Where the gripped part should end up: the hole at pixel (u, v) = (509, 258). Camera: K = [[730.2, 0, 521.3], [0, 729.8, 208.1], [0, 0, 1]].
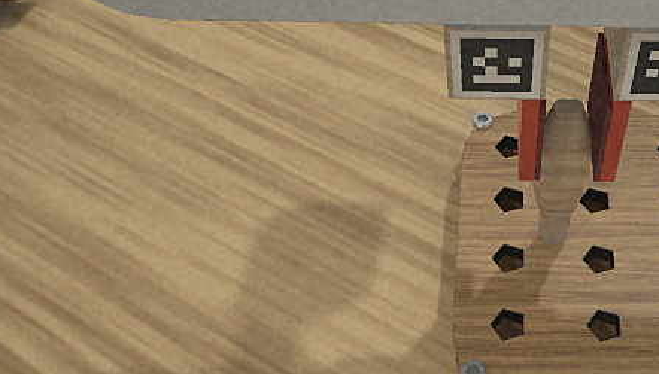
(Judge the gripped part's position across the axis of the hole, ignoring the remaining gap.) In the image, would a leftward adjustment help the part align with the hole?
Yes
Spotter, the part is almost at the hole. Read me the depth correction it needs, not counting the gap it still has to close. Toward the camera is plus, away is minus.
+8 mm
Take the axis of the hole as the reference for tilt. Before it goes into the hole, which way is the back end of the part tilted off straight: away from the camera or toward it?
The back end is tilted 3° toward the camera.
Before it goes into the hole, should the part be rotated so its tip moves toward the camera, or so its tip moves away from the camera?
It should be rotated so its tip moves toward the camera.
